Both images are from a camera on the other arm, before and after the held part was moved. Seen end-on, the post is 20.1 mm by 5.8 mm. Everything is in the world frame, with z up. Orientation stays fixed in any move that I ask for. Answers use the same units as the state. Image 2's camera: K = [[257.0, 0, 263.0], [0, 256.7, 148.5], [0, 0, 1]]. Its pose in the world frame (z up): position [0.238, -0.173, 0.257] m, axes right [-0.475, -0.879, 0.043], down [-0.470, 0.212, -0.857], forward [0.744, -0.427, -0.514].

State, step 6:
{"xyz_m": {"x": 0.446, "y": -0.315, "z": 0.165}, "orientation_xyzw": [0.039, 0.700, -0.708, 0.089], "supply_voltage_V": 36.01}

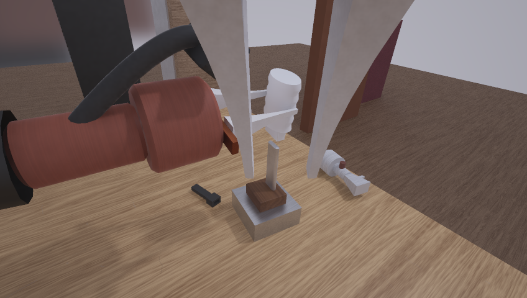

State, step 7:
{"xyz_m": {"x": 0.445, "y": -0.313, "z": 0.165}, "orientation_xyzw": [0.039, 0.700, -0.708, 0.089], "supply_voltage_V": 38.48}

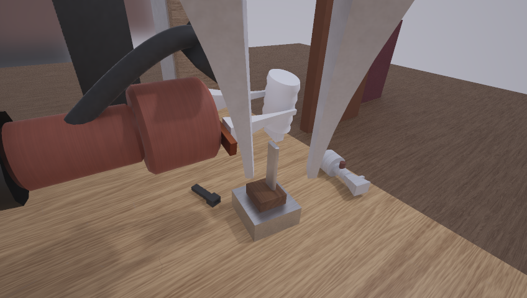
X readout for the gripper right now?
0.445 m
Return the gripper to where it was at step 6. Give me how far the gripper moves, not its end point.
{"x": 0.001, "y": -0.002, "z": 0.000}
